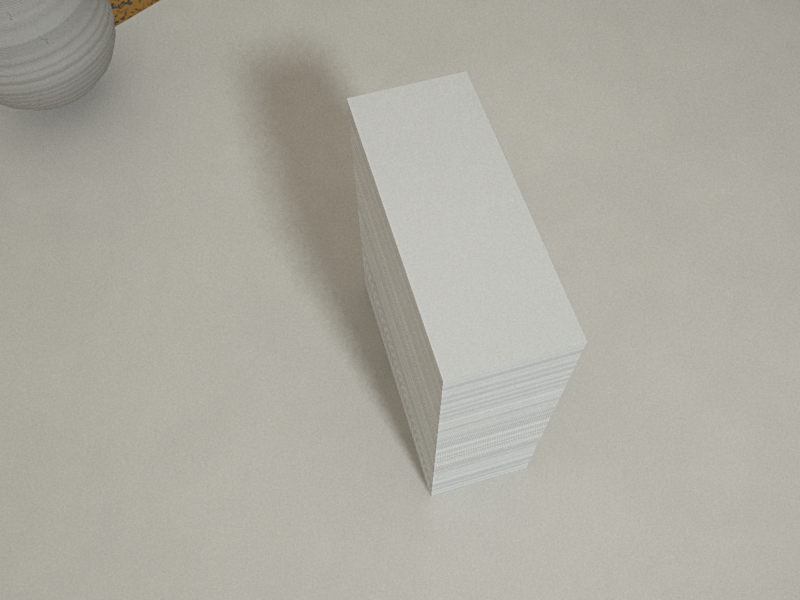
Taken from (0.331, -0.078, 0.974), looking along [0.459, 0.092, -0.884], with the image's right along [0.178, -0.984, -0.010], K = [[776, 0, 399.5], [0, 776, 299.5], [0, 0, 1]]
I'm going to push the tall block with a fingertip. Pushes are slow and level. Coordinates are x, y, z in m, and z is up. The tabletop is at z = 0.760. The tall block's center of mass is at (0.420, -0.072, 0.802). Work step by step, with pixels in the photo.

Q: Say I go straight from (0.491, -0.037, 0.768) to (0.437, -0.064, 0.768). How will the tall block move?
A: Center of mass: (447, 306)
Path: (370, 154) to (423, 308)
The line of the push goes through the center of mass.
That leaves almost no lever to turn it.
Answer: It slides along with almost no turn.
